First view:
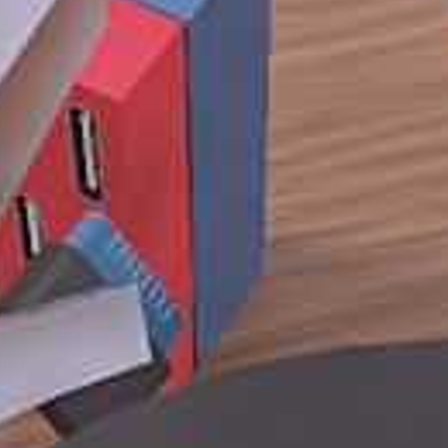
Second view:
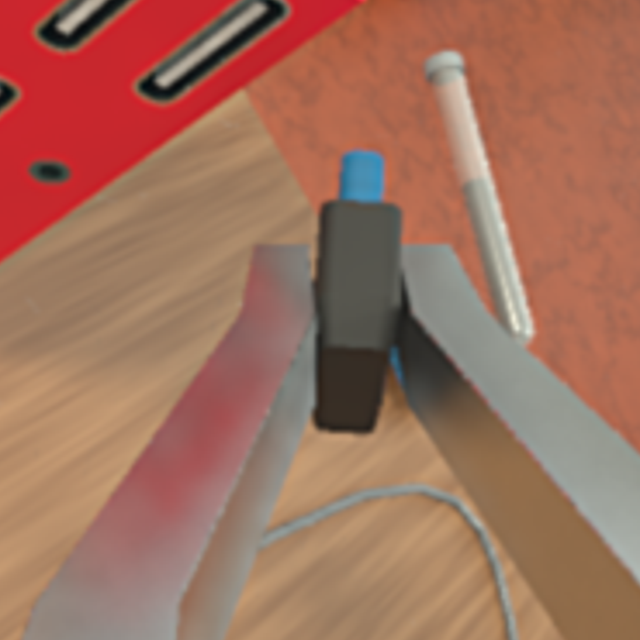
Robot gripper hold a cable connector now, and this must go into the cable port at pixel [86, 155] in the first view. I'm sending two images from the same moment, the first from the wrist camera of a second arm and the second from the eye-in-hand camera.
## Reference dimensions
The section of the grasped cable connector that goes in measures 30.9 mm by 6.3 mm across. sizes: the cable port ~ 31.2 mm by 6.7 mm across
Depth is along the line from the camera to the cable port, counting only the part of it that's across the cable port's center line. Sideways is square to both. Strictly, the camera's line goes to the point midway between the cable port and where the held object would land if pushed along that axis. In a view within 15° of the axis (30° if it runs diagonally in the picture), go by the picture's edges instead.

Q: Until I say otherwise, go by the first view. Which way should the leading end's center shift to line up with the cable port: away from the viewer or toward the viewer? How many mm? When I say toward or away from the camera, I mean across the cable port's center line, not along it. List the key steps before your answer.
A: The first view: leading end at x=138, y=267, cable port at x=86, y=155
The second view: leading end at x=356, y=209, cable port at x=209, y=50
Let g be the gap along the axis, d the offset away from the first view's camera, and s the offset to the right in the first view
s ≈ 22.3 mm
In the first view it looks 10.2 mm out along the axis: 0.88 g + 0.48 d - 0.02 s = 10.2
In the second view it looks 24.0 mm across the axis (right is positive): -0.88 d + 0.48 s = 24.0
Solving: g = 20.3 mm, d = -15.1 mm
Answer: 15.1 mm away

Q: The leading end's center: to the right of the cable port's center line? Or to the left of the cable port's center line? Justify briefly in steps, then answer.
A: Leading end at x=138, y=267, cable port at x=86, y=155
Gap along the axis ≈ 20.3 mm
Pushed straight in, it lands at x=192, y=193
Its miss has a component of 106.9 px to the right
Scale that way ≈ 4.79 px/mm
Offset = 106.9 / 4.79 = 22.3 mm
Answer: Right

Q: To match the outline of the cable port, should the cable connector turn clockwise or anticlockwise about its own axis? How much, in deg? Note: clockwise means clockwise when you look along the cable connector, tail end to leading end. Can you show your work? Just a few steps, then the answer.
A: Across its leading end, its midline runs from x=92, y=210 to x=184, y=324
Matched to the cable port, that would run from x=134, y=223 to x=143, y=309
So it's rolled about 41° anticlockwise
Answer: 41 deg clockwise
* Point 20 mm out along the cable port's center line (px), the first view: x=32, y=223
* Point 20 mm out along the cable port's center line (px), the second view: x=204, y=153
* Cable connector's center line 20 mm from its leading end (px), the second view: x=352, y=320
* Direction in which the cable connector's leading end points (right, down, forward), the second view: [0.08, -0.83, 0.55]
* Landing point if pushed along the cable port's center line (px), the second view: x=354, y=107

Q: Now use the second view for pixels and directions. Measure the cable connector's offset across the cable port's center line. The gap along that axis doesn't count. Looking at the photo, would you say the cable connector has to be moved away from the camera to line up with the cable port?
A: No

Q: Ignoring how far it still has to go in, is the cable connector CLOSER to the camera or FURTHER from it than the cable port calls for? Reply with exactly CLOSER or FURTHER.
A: FURTHER
